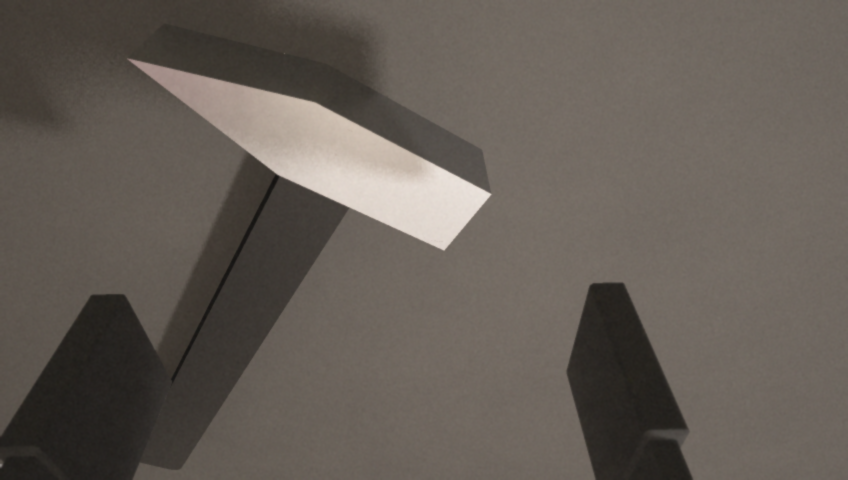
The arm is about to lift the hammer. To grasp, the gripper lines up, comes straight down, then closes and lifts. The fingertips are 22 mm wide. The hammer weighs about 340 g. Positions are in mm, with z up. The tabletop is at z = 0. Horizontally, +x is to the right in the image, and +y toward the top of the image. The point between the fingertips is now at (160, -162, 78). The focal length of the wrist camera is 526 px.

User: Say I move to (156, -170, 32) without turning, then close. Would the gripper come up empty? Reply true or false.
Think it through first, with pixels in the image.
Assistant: Open fingertips: (213, 216) and (510, 210)
Their height above the table: 32 mm
Way in: clear.
Between the pads: nothing. They close 9 mm short of it.
Answer: true

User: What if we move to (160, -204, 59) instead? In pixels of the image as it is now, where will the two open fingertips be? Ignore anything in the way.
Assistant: (234, 385) and (527, 378)

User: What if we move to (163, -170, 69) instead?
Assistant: (198, 328) and (571, 319)
